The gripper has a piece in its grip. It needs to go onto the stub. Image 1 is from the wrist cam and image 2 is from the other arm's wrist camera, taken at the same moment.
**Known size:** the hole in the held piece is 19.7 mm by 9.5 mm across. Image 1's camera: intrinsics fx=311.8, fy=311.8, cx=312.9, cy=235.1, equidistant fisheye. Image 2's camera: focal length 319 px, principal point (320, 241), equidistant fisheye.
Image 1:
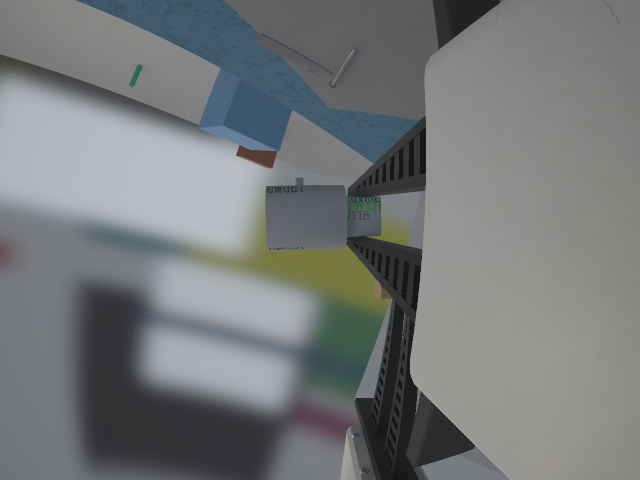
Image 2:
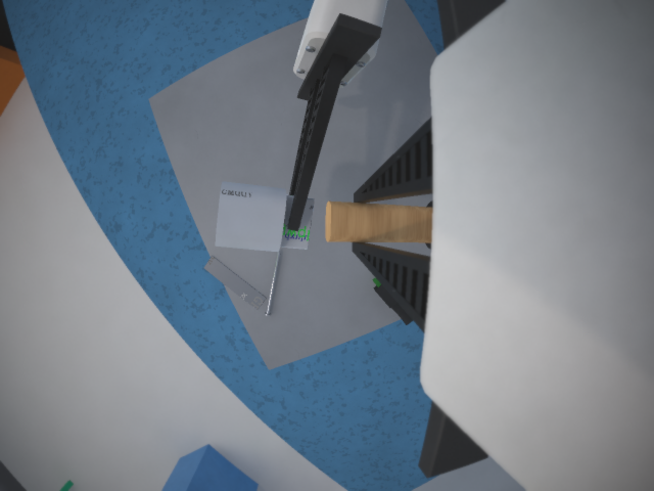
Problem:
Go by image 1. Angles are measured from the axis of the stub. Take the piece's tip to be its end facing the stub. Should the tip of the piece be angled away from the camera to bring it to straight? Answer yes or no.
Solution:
no
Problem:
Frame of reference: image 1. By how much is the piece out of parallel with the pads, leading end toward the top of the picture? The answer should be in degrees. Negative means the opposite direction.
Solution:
+4
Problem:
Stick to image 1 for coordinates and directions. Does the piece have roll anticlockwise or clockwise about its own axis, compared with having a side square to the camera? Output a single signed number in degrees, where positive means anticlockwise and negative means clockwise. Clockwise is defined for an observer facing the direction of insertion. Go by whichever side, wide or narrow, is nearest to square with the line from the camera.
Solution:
-1
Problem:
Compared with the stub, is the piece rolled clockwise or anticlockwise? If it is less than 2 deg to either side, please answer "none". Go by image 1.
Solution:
Clockwise
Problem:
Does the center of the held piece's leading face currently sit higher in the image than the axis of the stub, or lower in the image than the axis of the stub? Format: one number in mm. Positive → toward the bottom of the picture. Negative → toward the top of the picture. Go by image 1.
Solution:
-34.2
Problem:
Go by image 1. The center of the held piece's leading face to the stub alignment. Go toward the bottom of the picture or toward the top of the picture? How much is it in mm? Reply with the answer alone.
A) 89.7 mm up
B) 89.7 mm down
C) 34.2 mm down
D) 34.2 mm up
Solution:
C
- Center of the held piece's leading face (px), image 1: (372, 216)
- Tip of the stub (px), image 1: (377, 289)
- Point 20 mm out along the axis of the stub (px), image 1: (334, 290)
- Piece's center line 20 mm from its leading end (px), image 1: (330, 216)
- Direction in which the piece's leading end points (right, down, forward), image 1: [0.99, -0.03, 0.10]
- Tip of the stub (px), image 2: (328, 221)
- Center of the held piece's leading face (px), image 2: (307, 222)
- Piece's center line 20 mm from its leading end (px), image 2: (271, 218)
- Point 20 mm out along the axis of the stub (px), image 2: (283, 220)
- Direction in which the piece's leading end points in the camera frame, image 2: [0.95, 0.09, 0.28]
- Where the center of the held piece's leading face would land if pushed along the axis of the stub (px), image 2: (309, 222)
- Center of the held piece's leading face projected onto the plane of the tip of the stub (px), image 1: (375, 215)
